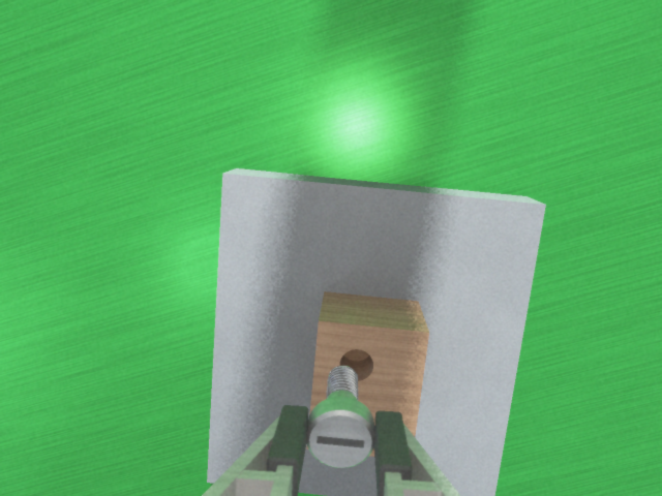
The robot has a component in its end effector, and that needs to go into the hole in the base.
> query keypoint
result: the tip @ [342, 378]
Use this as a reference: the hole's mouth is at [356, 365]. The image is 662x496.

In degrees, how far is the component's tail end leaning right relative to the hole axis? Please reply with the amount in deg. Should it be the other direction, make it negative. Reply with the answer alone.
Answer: 0
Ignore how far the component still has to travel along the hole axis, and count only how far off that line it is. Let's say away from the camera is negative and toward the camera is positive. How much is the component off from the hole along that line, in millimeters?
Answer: +0.9 mm
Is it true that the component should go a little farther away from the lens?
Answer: Yes
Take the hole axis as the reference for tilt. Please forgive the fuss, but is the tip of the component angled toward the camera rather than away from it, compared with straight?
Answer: Yes
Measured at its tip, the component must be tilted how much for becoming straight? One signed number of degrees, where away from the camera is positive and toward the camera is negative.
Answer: +7°
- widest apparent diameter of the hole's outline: 34 px
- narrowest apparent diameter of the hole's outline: 31 px
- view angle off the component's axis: 32°
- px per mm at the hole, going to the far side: 3.3
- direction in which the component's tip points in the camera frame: [0.04, -0.32, 0.95]
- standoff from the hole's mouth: 10.5 mm
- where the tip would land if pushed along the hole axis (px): [343, 361]
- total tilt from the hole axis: 7°
